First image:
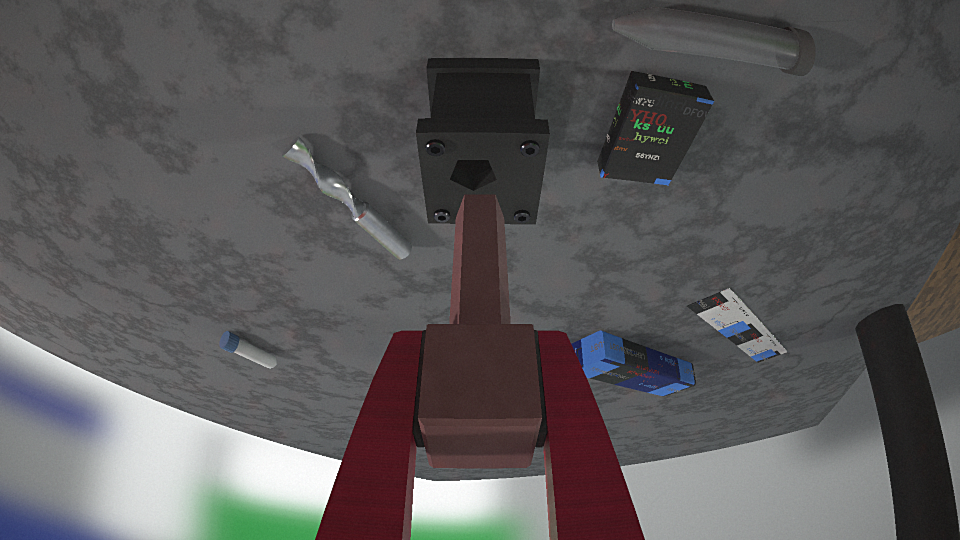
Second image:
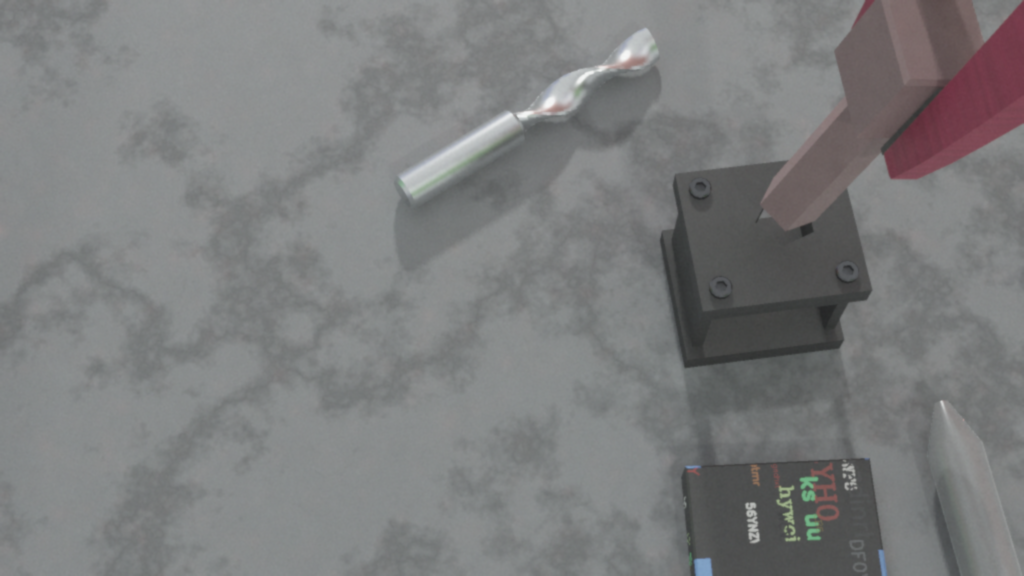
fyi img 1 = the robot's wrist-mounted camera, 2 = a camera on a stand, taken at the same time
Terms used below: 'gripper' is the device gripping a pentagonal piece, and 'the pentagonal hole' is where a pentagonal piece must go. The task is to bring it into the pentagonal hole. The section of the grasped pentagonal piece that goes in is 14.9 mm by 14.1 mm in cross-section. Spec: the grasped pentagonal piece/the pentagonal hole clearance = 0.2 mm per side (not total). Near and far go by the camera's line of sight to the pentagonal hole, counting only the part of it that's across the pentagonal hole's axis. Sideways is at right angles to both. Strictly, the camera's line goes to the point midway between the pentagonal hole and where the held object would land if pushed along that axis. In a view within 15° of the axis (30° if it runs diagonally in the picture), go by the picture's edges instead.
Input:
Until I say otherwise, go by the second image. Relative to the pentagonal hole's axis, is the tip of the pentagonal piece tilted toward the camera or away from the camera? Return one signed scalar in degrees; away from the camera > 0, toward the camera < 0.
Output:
-7
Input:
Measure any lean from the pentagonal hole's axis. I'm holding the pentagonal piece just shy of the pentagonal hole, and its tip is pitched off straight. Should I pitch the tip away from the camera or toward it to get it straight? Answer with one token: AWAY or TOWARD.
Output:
AWAY
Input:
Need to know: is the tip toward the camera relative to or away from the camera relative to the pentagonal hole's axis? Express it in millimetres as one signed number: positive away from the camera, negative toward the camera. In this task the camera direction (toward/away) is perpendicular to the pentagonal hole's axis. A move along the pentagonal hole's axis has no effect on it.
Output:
-3.1
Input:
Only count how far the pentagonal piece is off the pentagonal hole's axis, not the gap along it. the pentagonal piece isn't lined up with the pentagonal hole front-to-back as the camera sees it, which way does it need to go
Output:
back, away from the camera
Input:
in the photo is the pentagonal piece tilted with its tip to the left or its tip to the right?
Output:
left
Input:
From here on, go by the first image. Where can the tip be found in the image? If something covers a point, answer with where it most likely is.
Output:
[480, 210]
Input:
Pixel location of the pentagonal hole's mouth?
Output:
[473, 174]
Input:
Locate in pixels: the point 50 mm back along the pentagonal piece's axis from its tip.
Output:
[480, 341]
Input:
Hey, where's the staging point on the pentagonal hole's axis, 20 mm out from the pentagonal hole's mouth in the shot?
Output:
[471, 223]
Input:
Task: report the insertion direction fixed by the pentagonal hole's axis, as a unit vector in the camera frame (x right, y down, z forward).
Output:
[0.01, -0.85, 0.53]
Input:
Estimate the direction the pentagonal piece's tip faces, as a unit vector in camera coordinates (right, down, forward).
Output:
[0.00, -0.69, 0.73]
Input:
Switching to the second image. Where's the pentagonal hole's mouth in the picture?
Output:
[785, 218]
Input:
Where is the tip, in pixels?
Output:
[787, 205]
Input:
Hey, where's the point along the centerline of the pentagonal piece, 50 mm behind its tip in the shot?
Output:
[880, 103]
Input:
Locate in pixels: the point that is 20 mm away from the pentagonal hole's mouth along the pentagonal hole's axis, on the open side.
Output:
[799, 183]
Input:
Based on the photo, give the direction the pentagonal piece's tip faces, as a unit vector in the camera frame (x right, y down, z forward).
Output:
[-0.26, 0.40, 0.88]
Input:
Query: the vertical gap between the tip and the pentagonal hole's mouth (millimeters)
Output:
13.1 mm
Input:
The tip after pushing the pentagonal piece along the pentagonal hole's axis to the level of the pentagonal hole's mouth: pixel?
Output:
[778, 227]
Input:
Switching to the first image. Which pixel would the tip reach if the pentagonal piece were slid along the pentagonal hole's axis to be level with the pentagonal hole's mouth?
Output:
[480, 179]
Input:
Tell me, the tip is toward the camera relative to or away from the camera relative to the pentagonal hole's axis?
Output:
Away
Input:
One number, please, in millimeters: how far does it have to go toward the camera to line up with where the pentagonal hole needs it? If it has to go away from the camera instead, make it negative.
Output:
+2.2 mm
